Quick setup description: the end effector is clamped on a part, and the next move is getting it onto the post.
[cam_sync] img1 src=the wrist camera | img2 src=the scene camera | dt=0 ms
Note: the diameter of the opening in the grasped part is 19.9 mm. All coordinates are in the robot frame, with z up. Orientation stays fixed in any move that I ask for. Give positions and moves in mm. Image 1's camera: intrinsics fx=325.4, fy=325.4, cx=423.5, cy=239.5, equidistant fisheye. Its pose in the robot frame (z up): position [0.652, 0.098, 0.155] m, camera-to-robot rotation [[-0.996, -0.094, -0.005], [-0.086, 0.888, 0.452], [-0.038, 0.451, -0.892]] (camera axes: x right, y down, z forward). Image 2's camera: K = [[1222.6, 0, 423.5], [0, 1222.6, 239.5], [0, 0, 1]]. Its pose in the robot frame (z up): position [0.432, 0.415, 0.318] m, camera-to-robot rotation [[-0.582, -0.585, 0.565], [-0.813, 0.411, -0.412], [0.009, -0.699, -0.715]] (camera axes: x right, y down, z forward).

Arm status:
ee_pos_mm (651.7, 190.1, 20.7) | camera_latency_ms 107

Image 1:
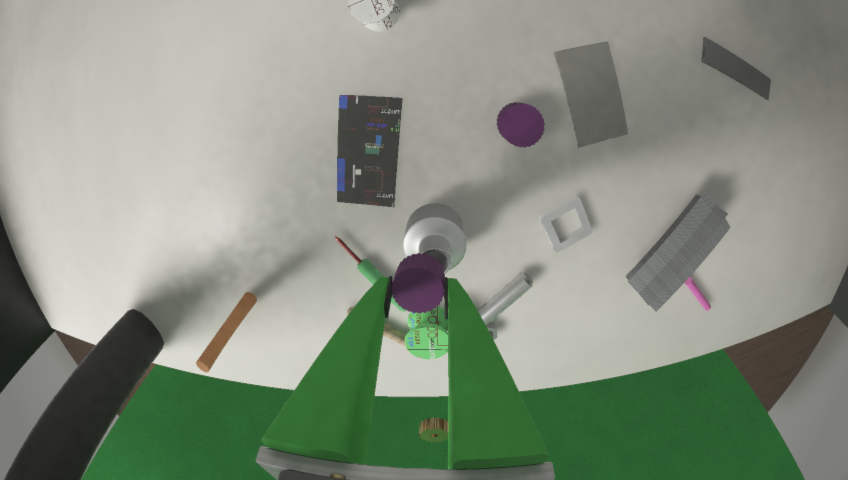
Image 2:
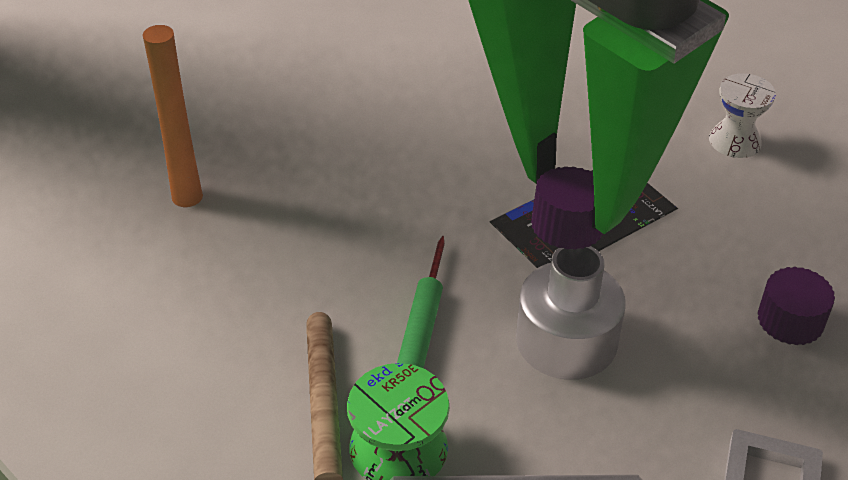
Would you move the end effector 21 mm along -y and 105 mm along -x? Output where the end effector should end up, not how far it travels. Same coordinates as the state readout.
(546.7, 169.1, 20.7)

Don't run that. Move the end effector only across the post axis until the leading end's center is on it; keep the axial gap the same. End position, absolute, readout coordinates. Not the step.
(644.6, 189.5, 20.7)
